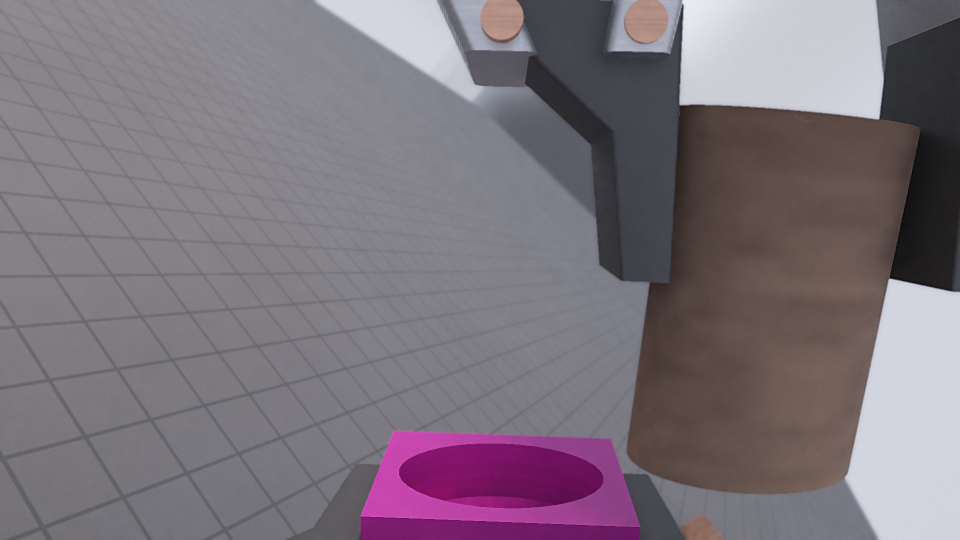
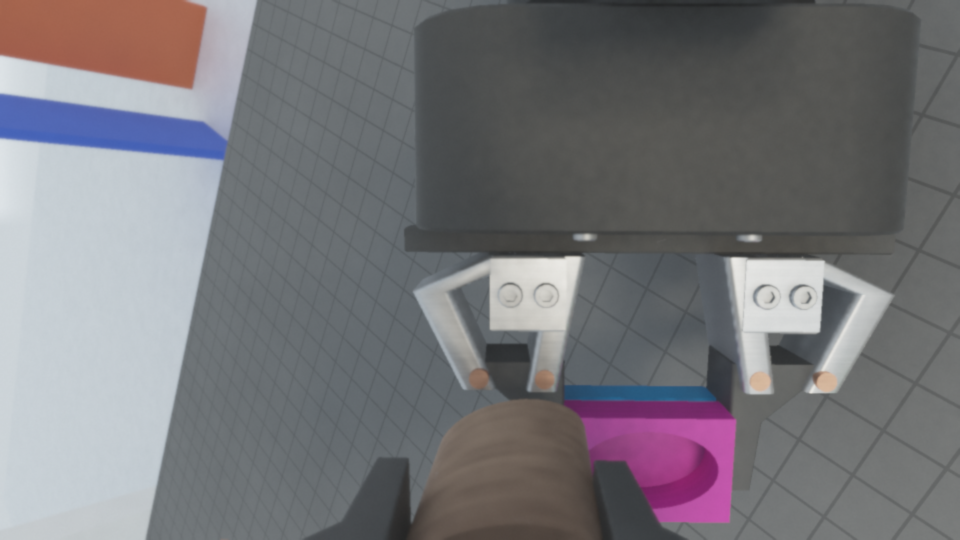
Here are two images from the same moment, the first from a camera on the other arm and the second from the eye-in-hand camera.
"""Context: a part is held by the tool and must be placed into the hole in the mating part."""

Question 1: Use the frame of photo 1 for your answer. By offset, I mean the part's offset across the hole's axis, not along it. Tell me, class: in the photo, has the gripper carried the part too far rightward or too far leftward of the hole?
It has carried it too far rightward.

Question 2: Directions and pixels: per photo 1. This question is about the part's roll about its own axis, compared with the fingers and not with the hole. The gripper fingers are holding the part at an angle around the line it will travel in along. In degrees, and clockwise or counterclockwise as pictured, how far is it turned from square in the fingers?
16 degrees, counterclockwise

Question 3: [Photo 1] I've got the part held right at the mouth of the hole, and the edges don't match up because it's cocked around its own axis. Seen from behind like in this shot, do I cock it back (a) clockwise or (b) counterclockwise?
a

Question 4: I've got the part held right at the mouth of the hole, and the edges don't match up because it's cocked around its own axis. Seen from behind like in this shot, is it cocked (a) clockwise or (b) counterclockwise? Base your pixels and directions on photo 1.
b

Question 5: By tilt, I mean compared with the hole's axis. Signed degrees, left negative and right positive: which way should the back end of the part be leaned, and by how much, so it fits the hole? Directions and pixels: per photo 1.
-4°

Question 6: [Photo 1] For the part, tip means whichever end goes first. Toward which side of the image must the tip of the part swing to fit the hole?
Right

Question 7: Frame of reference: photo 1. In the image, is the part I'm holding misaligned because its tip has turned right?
No

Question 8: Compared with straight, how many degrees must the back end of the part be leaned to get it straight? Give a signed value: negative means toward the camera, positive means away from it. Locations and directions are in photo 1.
-2°

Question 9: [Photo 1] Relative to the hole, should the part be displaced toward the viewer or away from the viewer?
Away from the viewer

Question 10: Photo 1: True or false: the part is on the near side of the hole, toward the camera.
True
